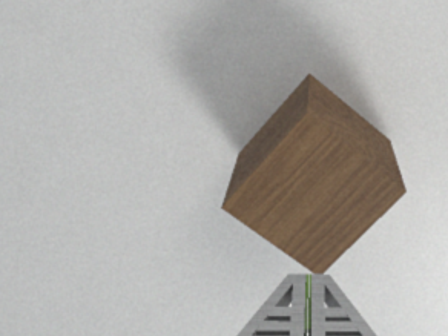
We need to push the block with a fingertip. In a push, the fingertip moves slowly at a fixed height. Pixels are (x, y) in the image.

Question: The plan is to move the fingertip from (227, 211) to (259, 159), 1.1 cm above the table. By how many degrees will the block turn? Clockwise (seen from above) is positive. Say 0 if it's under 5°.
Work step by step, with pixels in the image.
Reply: In the image, it goes mostly up.
The center of mass is at (314, 170). Projected to the push's height, it's at (314, 154).
The push's line passes left of the center of mass.
Pushing up, left of the center of mass, turns it clockwise.
Answer: 10
